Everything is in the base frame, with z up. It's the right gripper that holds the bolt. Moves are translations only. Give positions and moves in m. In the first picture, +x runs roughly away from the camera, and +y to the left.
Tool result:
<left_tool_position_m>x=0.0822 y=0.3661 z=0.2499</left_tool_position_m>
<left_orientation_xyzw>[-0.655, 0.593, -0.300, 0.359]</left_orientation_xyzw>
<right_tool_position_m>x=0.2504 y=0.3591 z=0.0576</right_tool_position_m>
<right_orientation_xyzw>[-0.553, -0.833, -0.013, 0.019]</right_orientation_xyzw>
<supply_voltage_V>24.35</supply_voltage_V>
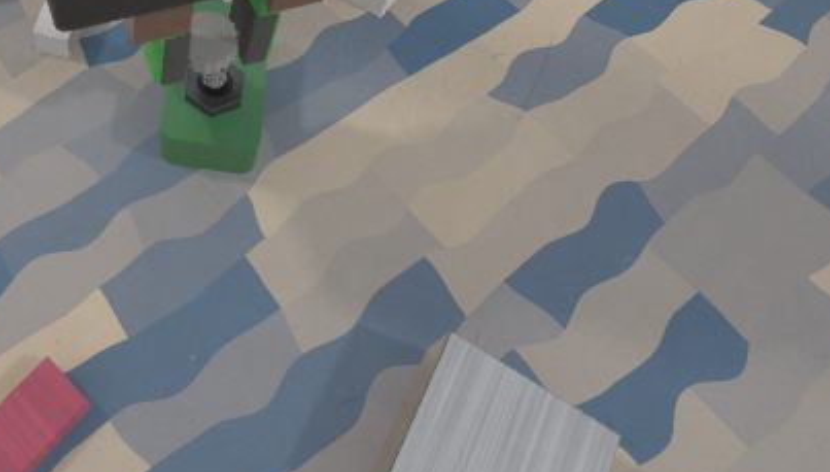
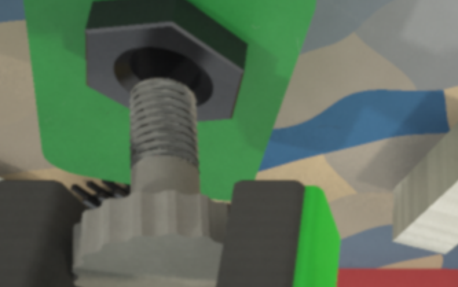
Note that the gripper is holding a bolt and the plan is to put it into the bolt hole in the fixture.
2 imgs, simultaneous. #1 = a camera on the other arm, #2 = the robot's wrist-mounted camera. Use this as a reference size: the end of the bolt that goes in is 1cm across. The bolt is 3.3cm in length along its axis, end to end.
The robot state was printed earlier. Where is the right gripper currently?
x=0.2504 y=0.3591 z=0.0576

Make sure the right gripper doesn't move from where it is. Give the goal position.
x=0.2504 y=0.3591 z=0.0576
